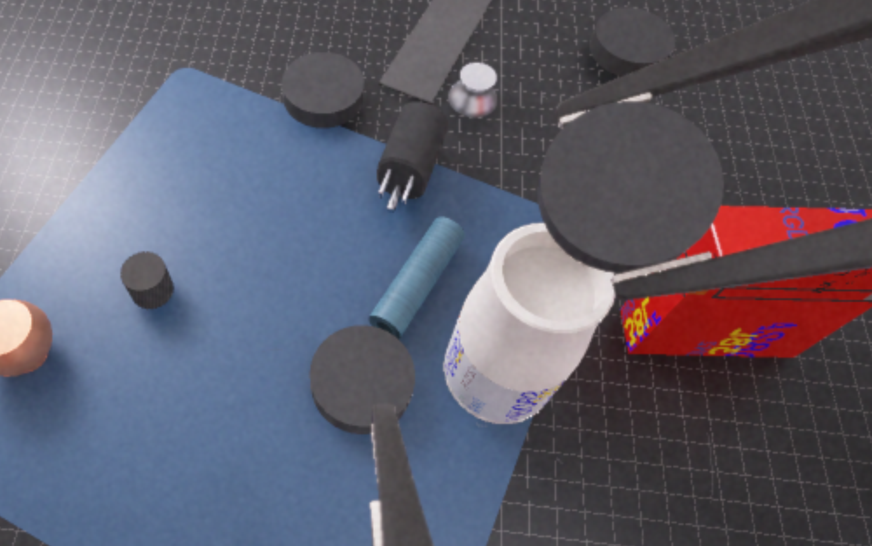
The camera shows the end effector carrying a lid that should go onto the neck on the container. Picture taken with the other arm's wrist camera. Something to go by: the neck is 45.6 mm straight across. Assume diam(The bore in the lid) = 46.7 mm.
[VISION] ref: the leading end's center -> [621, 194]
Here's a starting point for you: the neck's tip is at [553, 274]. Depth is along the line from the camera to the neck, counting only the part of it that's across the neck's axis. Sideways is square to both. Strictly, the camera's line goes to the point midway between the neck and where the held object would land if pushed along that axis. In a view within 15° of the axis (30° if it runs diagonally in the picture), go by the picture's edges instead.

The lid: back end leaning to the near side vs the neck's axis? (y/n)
Yes
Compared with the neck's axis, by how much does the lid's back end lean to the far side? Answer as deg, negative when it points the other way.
-21
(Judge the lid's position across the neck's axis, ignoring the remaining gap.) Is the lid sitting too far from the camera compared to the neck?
Yes
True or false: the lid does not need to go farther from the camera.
True
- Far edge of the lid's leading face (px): [661, 127]
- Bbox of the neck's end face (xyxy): [494, 224, 614, 329]
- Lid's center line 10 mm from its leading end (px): [627, 184]
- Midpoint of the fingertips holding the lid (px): [585, 199]
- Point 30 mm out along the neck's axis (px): [578, 232]
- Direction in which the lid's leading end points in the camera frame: [0.21, 0.23, 0.95]
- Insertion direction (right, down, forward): [-0.01, 0.51, 0.86]
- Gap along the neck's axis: 50 mm
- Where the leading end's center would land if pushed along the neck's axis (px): [573, 271]
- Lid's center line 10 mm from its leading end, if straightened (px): [633, 175]
